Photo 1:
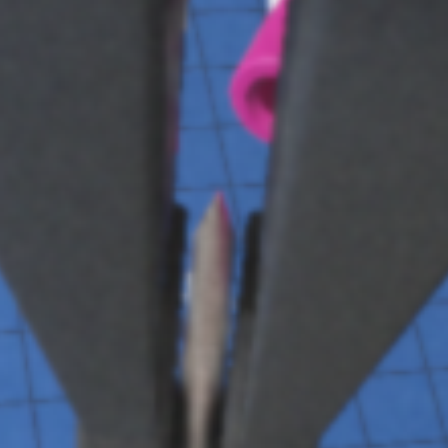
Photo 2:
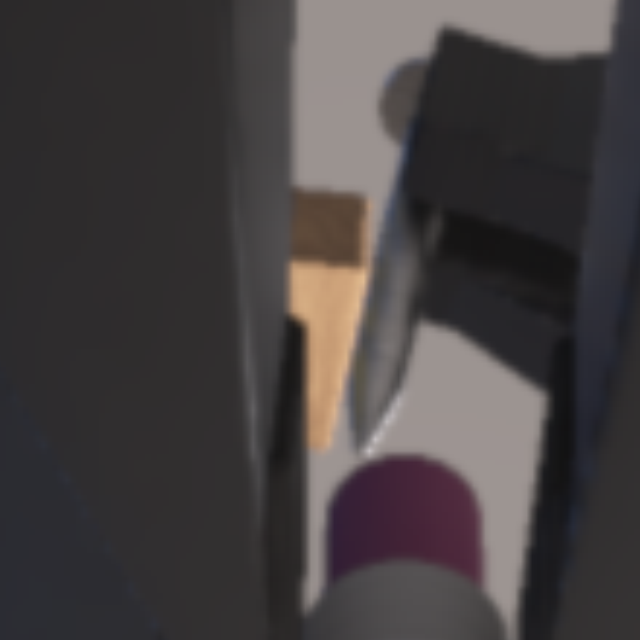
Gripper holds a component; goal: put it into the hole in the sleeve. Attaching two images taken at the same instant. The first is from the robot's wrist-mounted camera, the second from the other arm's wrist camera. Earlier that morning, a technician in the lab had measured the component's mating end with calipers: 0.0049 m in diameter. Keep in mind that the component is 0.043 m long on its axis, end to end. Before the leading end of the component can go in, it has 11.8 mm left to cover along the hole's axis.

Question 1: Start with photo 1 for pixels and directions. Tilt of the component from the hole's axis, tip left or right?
left

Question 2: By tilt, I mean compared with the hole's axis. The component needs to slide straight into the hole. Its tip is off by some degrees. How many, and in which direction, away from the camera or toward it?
10 degrees, away from the camera.

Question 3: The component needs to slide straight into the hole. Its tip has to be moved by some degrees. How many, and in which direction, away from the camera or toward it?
10 degrees, toward the camera.

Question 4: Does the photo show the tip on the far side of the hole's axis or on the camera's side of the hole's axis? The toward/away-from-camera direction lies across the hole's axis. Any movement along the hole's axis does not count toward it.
far side

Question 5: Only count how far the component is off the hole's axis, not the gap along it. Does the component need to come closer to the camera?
Yes.
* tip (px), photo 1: (219, 194)
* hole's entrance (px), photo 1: (280, 106)
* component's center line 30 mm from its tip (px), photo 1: (200, 403)
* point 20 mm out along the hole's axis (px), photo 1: (213, 233)
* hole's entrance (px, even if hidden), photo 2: (403, 519)
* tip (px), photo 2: (358, 455)
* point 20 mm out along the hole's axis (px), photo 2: (403, 387)
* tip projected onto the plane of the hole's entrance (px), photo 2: (356, 536)
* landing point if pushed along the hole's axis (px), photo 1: (258, 122)

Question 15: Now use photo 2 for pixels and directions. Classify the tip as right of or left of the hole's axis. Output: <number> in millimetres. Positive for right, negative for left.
-4
